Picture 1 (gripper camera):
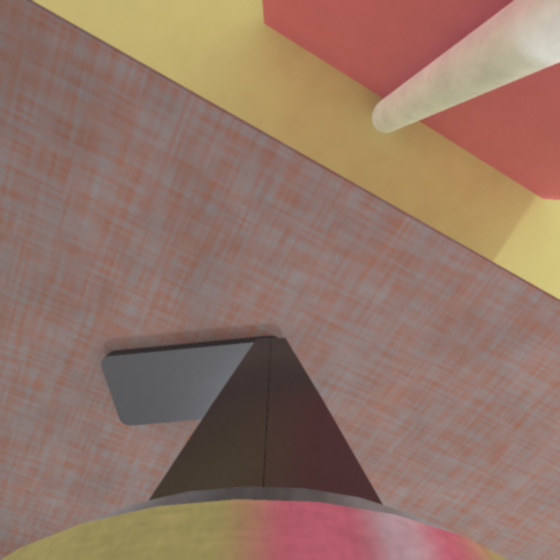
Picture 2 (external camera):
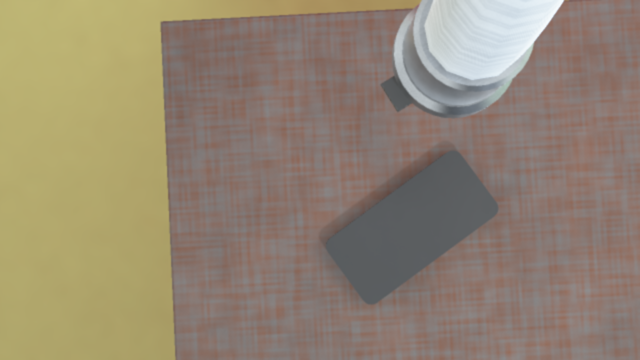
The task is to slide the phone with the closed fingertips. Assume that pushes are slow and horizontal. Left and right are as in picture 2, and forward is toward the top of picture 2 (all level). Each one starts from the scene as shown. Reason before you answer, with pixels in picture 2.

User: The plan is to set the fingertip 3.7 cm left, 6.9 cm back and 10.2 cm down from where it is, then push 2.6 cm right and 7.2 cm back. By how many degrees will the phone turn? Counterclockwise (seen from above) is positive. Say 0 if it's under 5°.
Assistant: Center of mass: (411, 227)
Path: (377, 175) to (407, 256)
Looking along the push, its line passes 1.3 cm right of the center of mass.
Pushing on the right turns it counterclockwise.
Answer: 22

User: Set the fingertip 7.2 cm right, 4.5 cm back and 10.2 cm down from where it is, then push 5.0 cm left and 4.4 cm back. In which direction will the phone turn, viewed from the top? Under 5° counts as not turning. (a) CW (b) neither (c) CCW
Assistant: Center of mass: (411, 227)
Path: (500, 148) to (444, 197)
The line of the push goes through the center of mass.
That leaves almost no lever to turn it.
Answer: b
